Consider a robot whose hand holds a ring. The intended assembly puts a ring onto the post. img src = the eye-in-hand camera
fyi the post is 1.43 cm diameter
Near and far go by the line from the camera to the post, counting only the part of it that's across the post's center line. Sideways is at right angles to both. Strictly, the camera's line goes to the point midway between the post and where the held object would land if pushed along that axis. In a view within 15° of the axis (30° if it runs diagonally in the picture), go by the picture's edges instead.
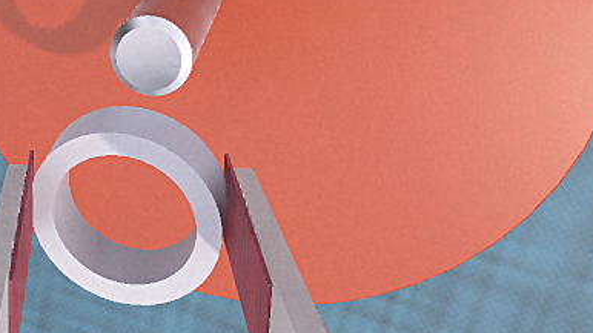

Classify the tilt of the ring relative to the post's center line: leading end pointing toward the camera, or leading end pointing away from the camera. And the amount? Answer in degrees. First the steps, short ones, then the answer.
Leading end at (135, 189)
10 mm back along its center line: (121, 225)
If it were straight, that would be at (121, 220)
The difference has a component of 4.7 px away from the camera
At about 5.6 px/mm, that's 4.7 / 5.6 = 0.8 mm
Its back end leans asin(0.8 / 10) = 5° that way, so its leading end points toward the camera
=> toward, 5°

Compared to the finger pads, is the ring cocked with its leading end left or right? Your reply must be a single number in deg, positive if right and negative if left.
+15

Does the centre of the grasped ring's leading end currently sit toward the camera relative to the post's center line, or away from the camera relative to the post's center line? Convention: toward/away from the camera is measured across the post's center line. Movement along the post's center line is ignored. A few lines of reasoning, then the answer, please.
Leading end at (135, 189), post at (148, 58)
Gap along the axis ≈ 5.8 mm
Pushed straight on, it lands at (142, 173)
Its miss has a component of 103.2 px away from the camera
Scale that way ≈ 5.31 px/mm
Offset = 103.2 / 5.31 = 19.4 mm
=> away
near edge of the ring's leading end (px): (174, 118)
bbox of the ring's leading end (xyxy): [47, 105, 228, 268]
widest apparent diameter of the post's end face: 67 px
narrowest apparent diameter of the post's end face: 62 px
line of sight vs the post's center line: 22°
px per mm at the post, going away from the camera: 5.5
